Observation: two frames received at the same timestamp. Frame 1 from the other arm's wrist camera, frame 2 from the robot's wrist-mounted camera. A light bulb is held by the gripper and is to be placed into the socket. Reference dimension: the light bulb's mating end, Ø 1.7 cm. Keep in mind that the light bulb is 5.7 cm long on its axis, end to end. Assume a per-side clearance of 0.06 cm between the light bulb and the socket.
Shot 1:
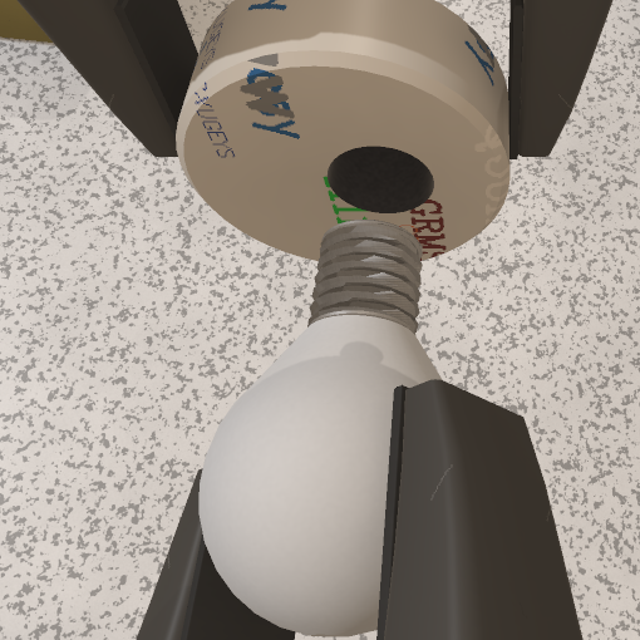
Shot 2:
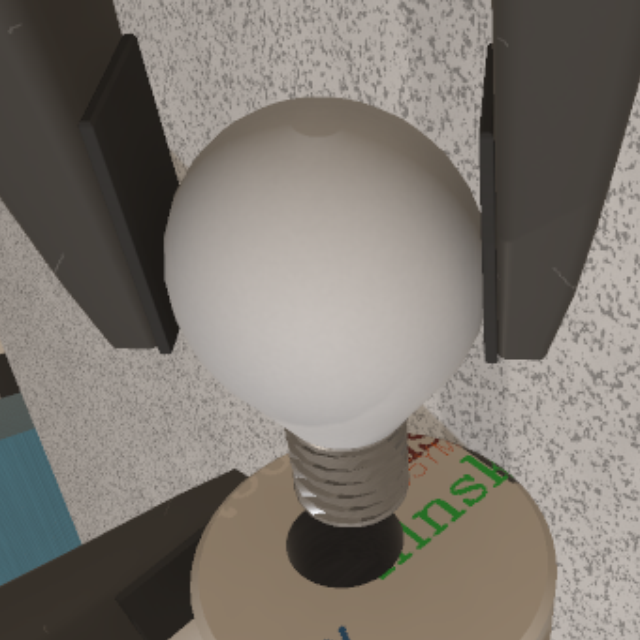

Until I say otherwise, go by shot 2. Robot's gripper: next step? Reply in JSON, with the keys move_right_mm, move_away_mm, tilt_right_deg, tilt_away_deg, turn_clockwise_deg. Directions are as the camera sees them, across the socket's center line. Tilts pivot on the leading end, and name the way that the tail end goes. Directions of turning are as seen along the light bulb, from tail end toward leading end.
{"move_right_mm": -2.3, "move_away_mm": -0.7, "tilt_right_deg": -2, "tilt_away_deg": 0, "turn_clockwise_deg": 0}
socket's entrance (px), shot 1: [381, 181]
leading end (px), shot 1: [372, 245]
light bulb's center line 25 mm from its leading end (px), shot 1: [356, 389]
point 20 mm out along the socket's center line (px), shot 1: [370, 282]
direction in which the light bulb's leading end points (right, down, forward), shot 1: [0.01, -0.87, 0.49]
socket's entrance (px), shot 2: [345, 540]
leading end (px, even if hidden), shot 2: [352, 486]
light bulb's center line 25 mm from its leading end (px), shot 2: [340, 357]
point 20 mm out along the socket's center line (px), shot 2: [331, 453]
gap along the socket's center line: 11.6 mm
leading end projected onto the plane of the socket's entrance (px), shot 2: [359, 534]
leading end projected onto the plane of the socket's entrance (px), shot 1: [378, 190]

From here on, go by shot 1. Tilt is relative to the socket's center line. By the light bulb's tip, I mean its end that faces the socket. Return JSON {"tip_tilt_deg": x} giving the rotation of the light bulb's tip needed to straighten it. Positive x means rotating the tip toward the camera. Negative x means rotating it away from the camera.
{"tip_tilt_deg": -2}

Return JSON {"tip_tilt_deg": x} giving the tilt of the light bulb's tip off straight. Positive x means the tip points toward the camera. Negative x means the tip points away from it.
{"tip_tilt_deg": 2}
